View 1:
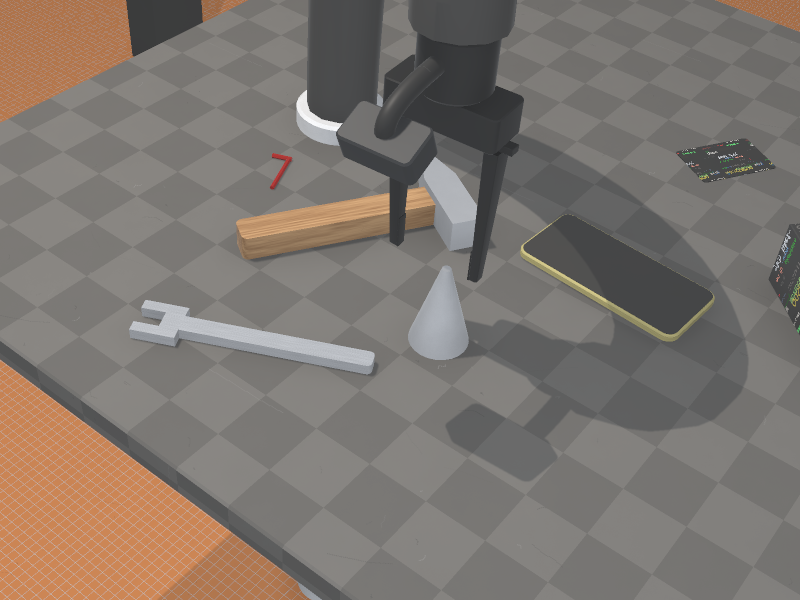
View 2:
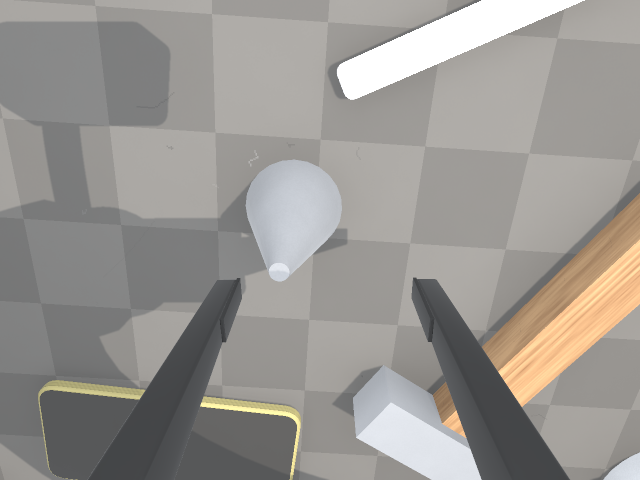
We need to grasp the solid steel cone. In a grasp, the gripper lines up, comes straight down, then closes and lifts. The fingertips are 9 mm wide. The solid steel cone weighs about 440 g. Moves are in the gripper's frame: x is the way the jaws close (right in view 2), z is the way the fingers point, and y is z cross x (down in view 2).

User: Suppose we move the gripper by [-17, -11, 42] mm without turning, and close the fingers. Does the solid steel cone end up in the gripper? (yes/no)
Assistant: yes
